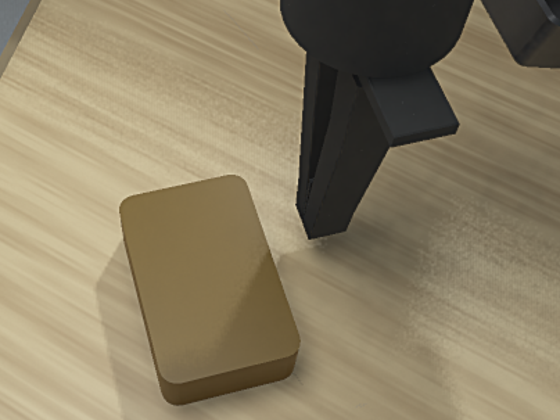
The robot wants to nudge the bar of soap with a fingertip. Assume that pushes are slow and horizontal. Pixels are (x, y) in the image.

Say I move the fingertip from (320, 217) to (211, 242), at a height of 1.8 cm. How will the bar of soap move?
It slides, and turns counterclockwise by about 15° (seen from above).
